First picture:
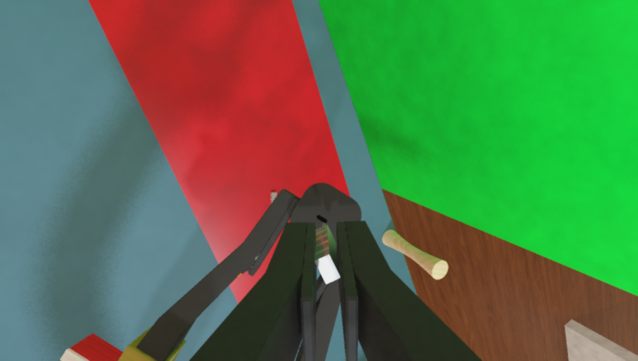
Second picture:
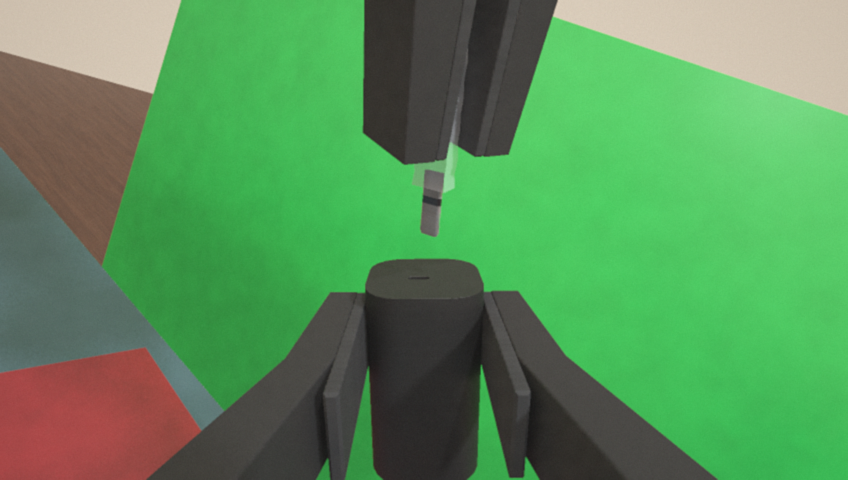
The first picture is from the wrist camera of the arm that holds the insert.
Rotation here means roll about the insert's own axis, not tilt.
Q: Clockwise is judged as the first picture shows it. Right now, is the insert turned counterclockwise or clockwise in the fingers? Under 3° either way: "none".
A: Counterclockwise
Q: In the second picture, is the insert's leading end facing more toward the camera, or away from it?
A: Away
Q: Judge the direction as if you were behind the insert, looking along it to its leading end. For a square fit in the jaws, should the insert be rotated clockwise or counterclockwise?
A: Clockwise
